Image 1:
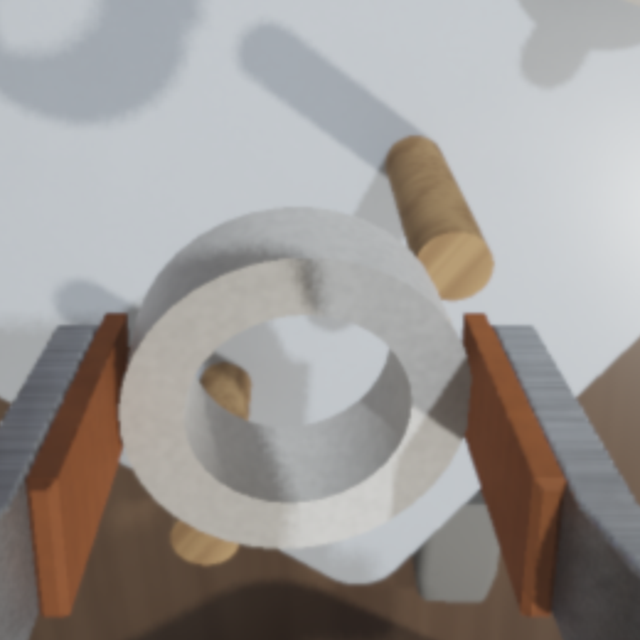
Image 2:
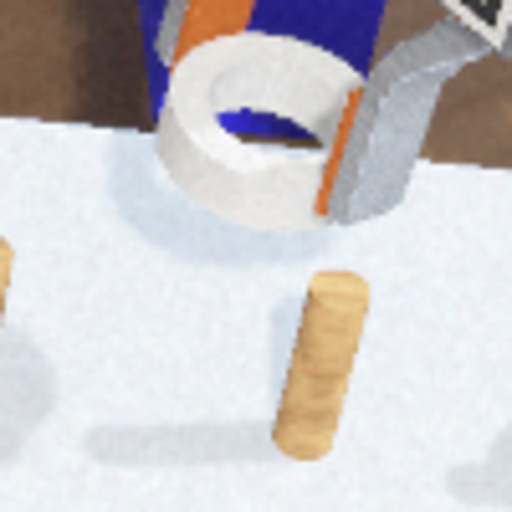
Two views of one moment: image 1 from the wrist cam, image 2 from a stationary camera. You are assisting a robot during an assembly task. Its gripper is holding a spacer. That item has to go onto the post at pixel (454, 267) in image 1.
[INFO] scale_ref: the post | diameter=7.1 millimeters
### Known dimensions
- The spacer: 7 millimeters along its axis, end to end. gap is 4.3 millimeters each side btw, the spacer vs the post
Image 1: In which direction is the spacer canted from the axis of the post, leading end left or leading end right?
Left
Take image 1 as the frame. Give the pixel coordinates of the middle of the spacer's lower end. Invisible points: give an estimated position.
(290,344)
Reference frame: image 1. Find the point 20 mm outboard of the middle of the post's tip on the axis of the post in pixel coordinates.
(520,438)
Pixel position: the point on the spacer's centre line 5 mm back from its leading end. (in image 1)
(296,388)
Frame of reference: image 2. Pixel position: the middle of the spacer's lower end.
(262,157)
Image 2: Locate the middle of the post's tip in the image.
(340,288)
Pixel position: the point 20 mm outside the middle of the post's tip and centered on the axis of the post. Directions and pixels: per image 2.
(375,150)
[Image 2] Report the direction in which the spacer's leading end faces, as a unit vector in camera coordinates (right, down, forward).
[-0.12, 0.69, 0.71]
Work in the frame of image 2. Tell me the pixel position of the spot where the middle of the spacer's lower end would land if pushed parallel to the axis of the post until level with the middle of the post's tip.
(248,216)
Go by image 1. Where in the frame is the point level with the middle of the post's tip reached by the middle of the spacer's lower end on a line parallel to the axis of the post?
(291,282)
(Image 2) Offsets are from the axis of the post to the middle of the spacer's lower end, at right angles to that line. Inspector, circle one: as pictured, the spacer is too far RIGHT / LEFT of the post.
Left
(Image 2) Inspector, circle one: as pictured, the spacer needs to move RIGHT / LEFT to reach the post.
Right
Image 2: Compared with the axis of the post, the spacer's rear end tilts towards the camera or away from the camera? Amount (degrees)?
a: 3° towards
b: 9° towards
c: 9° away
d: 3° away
a
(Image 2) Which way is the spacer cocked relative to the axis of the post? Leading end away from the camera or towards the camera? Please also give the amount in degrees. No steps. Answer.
Away, 3°
